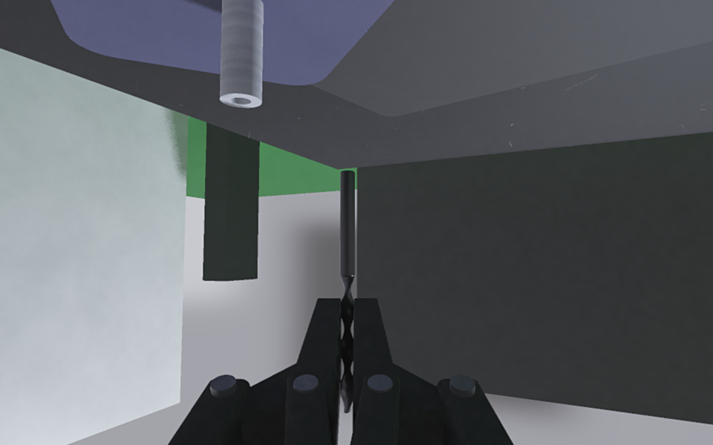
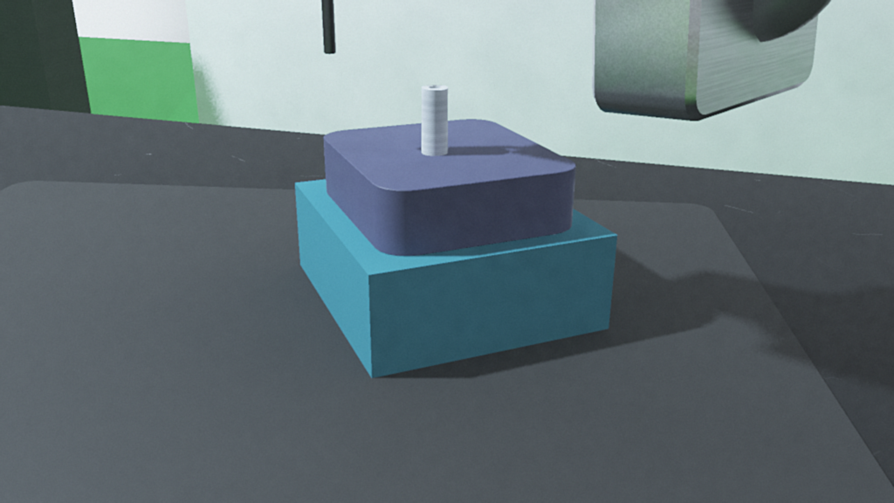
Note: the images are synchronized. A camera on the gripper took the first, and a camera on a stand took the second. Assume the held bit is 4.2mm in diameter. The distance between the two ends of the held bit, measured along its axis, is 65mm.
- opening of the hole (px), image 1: [241, 101]
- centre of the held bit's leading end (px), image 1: [347, 171]
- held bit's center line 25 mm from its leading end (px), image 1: [347, 261]
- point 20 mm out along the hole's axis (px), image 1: [239, 191]
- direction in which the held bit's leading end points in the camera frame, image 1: [0.00, -1.00, 0.07]
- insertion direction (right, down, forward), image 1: [0.00, -1.00, 0.07]
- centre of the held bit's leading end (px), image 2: [330, 53]
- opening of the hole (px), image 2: [434, 87]
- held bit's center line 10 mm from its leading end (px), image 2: [328, 22]
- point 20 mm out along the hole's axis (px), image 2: [434, 25]
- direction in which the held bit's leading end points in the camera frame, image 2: [-0.01, 0.92, 0.38]
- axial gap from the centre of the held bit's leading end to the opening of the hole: 10.6 mm
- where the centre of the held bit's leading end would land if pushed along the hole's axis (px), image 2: [331, 85]
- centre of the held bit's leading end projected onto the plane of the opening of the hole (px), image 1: [347, 134]
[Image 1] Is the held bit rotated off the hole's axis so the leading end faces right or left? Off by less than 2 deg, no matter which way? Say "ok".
ok
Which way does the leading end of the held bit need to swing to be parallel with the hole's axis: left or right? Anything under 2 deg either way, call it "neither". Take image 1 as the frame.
neither
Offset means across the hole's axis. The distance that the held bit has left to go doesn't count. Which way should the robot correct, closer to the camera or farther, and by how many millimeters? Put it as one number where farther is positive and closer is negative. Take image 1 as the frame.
-23.0 mm
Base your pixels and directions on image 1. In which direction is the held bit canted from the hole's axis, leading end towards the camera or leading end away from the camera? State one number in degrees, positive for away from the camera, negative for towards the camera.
0
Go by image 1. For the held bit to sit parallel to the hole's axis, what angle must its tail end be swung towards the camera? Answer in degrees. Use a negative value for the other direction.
0
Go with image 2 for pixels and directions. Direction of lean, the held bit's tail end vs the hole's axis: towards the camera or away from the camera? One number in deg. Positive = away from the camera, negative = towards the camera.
0
